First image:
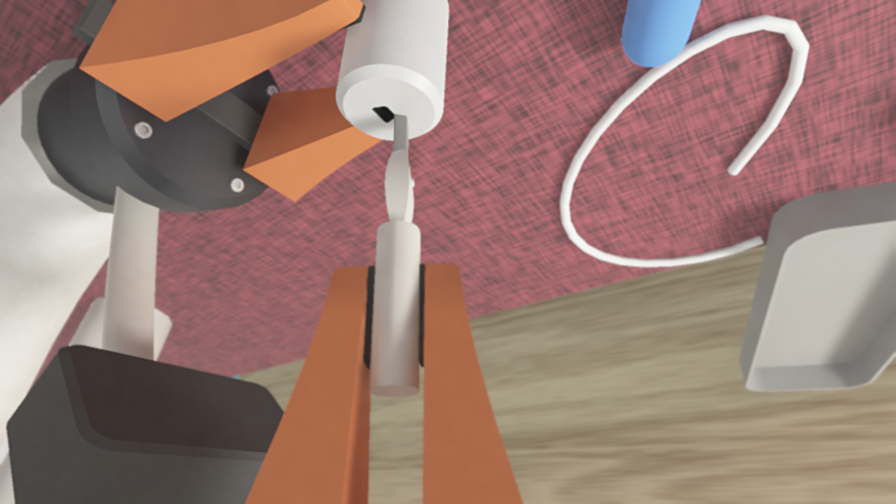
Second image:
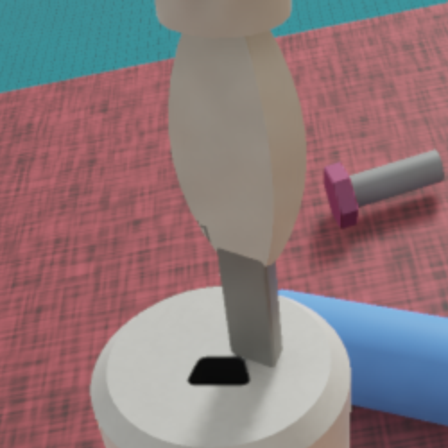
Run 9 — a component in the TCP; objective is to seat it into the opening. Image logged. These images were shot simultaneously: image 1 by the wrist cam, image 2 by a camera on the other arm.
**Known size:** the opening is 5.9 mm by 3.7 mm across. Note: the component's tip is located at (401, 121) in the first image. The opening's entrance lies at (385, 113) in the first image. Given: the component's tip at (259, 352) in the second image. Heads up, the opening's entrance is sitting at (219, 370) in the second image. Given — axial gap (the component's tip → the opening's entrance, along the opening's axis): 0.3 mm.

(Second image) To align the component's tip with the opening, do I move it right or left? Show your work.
Tip at (259, 352), opening at (219, 370)
Gap along the axis ≈ 0.3 mm
Pushed straight in, it lands at (260, 354)
Its miss has a component of 42.1 px right
Scale that way ≈ 10.23 px/mm
Offset = 42.1 / 10.23 = 4.1 mm
Final answer: Left

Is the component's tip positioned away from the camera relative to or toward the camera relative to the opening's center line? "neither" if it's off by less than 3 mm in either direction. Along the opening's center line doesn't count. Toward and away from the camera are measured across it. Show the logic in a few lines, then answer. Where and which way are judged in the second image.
The second image: tip at (259, 352), opening at (219, 370)
The first image: tip at (401, 121), opening at (385, 113)
Let g be the gap along the axis, d the offset away from the second image's camera, and s the offset to the right in the second image
s ≈ 4.1 mm
In the second image it looks 1.3 mm out along the axis: 0.7 g + 0.72 d - 0.02 s = 1.3
In the first image it looks 1.1 mm out along the axis: 0.76 g - 0.5 d + 0.41 s = 1.1
Solving: g = 0.3 mm, d = 1.6 mm
Final answer: neither

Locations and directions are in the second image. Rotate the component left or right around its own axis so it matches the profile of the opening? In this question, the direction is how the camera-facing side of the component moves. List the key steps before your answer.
Across its tip, its midline runs from (238, 344) to (282, 360)
Matched to the opening, that would run from (233, 352) to (286, 351)
So it's rolled about 29° left
Final answer: Right

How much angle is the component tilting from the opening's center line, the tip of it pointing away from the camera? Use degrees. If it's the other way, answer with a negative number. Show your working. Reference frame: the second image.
If it were straight, the component would be seen about 45° from end-on
It's seen about 50° from end-on
Its rear end leans 50 - 45 = 5° away from the camera, so its tip points toward the camera
Final answer: -5
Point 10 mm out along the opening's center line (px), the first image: (380, 147)
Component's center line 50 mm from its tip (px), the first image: (396, 311)
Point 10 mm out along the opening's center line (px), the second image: (207, 292)
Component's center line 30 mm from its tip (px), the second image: (227, 39)
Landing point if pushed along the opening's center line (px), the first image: (401, 120)

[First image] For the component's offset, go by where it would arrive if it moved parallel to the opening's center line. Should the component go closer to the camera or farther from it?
Closer

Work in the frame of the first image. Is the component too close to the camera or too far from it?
Too far

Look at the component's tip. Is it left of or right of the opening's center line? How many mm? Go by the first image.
Right, 4.2 mm

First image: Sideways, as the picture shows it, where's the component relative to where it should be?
Too far right
